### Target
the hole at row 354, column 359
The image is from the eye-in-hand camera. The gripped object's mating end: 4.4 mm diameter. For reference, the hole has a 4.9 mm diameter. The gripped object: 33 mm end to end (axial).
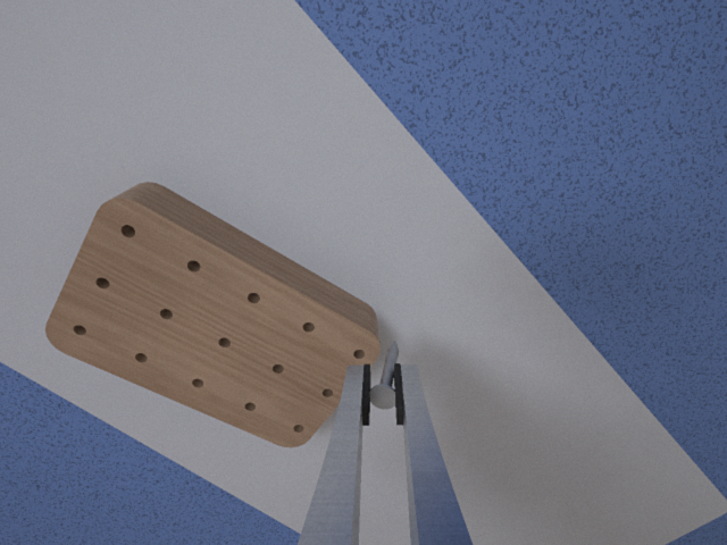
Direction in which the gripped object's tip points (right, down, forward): [0.17, -0.41, 0.90]

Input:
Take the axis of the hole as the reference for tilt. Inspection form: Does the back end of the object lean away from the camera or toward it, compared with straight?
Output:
The back end leans 2° toward the camera.

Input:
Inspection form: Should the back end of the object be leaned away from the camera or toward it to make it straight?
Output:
The back end should be leaned 2° away from the camera.
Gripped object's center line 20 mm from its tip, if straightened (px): x=401, y=373
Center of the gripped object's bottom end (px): x=395, y=341

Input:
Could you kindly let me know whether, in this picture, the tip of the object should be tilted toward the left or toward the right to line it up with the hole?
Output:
The tip should be tilted toward the left.
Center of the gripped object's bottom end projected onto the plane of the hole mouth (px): x=393, y=327
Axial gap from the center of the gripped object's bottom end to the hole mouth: 10 mm
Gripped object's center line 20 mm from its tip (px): x=388, y=372

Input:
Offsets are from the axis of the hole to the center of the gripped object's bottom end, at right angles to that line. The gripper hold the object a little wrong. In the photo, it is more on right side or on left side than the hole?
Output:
Right side

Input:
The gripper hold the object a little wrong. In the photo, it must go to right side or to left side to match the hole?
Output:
Left side

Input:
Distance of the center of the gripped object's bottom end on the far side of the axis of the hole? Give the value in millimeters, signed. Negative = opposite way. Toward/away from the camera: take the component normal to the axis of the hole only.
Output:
-11

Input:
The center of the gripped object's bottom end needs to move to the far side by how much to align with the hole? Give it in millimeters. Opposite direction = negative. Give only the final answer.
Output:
11
